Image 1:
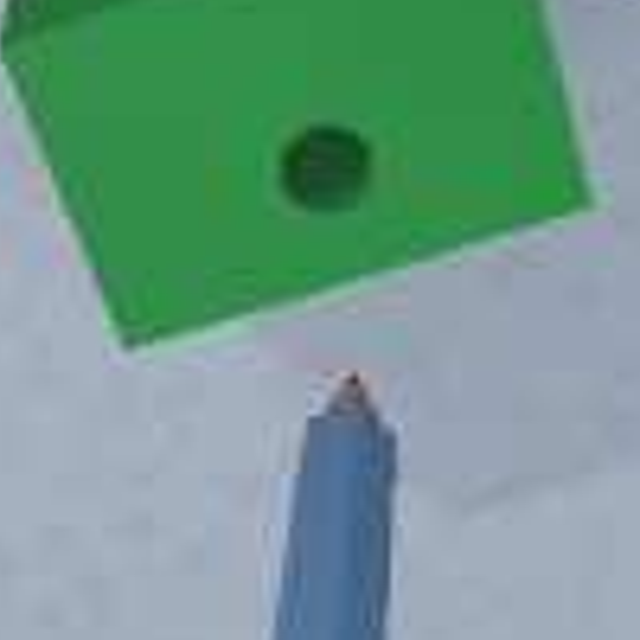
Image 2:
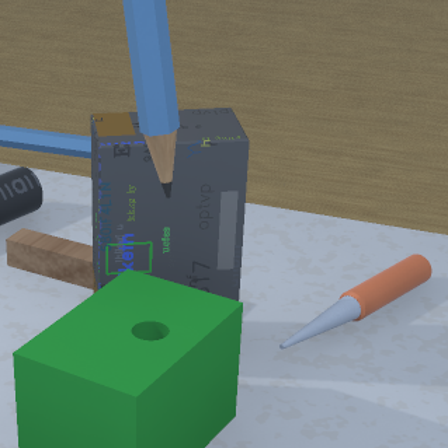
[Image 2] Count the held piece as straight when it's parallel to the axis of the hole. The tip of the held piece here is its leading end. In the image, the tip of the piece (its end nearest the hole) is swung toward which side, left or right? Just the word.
right
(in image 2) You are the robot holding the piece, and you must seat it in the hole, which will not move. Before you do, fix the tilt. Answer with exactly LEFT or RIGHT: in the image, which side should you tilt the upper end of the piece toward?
RIGHT
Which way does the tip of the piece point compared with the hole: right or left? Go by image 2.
Right
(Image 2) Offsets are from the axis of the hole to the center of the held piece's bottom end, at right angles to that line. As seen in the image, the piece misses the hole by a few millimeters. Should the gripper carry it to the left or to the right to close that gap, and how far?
To the left, 4 mm
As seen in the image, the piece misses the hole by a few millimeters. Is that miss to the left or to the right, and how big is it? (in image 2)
To the right, 4 mm
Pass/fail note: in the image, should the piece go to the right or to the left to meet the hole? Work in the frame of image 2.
To the left
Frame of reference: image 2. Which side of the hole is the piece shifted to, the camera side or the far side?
The camera side, 2 mm.
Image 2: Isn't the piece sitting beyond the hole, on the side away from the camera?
No
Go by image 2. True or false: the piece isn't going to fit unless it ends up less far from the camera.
False
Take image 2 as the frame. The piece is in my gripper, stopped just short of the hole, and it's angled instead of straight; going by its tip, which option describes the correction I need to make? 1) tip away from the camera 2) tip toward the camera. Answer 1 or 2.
1
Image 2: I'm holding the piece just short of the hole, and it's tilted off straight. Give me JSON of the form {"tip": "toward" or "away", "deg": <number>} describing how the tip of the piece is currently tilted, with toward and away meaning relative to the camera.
{"tip": "toward", "deg": 2.8}
